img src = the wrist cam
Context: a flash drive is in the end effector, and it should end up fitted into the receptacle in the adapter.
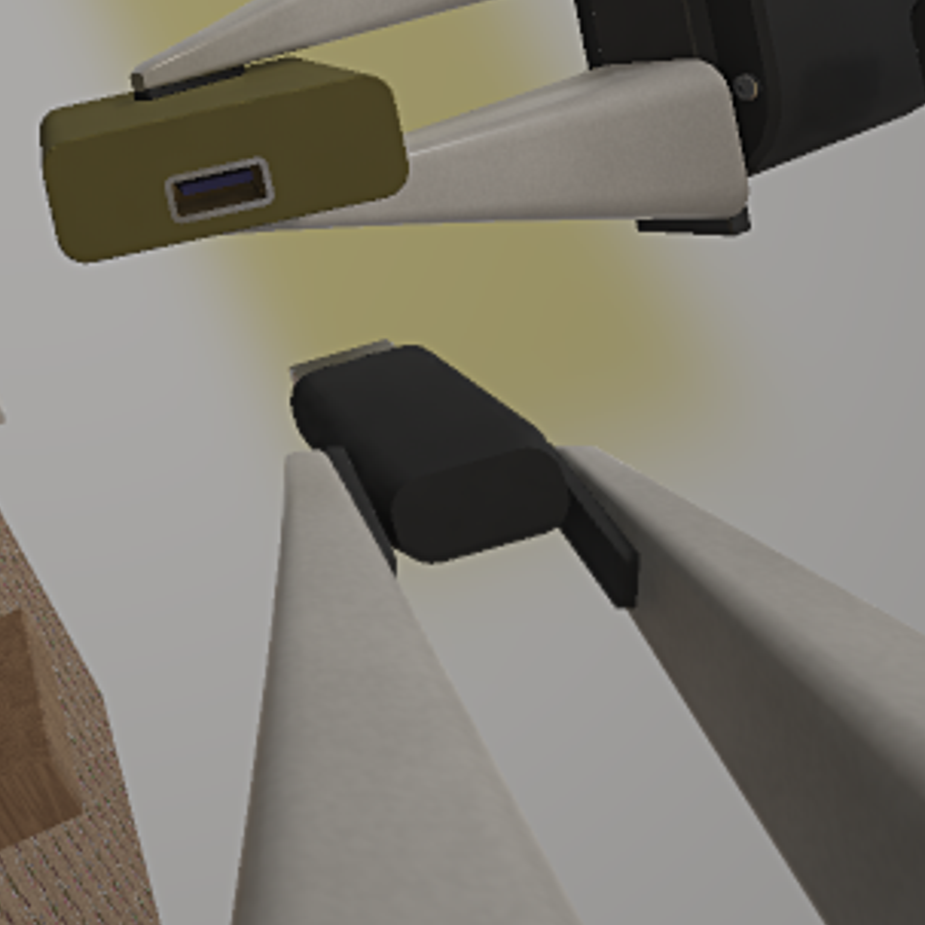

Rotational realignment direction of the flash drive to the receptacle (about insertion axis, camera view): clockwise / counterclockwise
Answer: clockwise
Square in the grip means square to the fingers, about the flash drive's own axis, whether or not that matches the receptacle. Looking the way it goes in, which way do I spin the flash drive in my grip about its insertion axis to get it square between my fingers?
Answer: Clockwise
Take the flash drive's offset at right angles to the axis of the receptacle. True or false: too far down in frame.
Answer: True
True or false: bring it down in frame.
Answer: False
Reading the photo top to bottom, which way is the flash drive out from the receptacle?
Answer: Toward the bottom
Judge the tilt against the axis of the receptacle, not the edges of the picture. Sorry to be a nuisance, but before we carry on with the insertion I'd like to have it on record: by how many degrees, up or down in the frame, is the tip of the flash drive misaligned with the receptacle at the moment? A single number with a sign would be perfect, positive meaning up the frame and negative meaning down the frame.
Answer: -3°
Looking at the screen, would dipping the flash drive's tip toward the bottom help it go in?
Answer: No
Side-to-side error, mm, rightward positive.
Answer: 10.9 mm
